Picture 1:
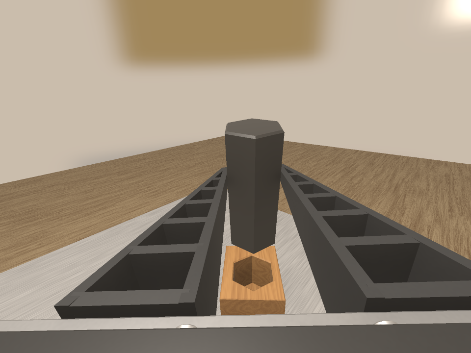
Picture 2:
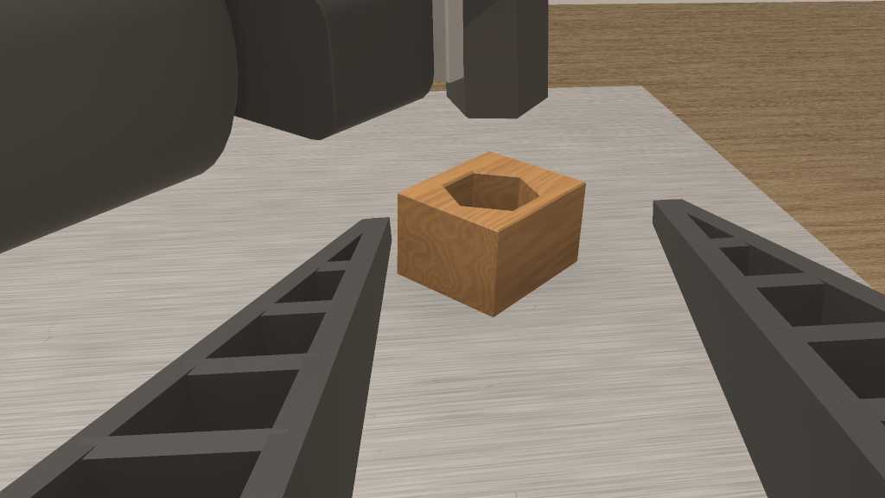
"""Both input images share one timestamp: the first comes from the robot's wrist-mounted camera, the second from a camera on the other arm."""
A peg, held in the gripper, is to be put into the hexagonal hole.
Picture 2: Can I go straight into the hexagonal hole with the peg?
No. Swing the peg's tail end 5° right and 7° to the far side, pivoting on its leading end. Then push it straight in.
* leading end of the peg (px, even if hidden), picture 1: (252, 235)
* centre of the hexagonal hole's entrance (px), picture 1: (252, 270)
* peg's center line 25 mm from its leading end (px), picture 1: (252, 211)
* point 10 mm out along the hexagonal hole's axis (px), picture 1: (252, 261)
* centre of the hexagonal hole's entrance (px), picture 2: (491, 189)
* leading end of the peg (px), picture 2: (496, 99)
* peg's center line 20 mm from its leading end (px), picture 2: (495, 49)
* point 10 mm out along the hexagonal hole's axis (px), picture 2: (493, 166)
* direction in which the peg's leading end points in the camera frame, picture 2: [0.06, 0.81, 0.58]
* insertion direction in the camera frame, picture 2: [-0.03, 0.88, 0.47]
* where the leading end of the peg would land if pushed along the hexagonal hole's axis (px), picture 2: (491, 189)
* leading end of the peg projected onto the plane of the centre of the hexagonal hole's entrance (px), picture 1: (252, 270)
